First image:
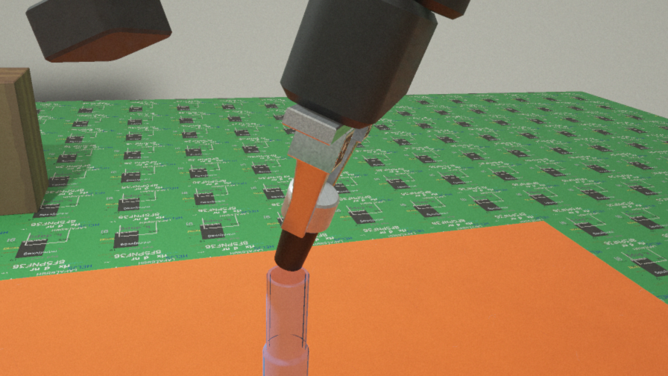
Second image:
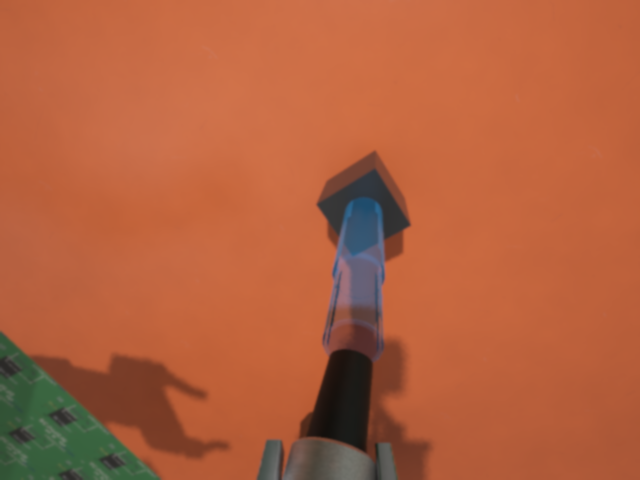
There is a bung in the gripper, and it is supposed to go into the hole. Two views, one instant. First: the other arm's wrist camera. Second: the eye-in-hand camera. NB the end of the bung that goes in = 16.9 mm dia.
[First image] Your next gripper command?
Swing the bung's back end 15° to the left and 11° away from the viewer, pivoting on its tip. Then guide it straight in.
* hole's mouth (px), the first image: (288, 274)
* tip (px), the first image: (288, 260)
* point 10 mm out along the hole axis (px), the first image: (288, 257)
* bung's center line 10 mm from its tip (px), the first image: (294, 245)
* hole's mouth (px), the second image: (352, 344)
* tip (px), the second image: (351, 361)
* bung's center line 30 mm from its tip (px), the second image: (332, 462)
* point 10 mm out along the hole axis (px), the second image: (350, 365)
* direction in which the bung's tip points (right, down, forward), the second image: [0.23, -0.66, 0.72]
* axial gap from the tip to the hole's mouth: 8.0 mm
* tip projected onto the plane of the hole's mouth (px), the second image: (352, 344)
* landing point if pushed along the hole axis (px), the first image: (288, 274)
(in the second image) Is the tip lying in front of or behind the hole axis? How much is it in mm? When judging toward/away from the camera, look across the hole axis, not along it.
behind, 0.1 mm
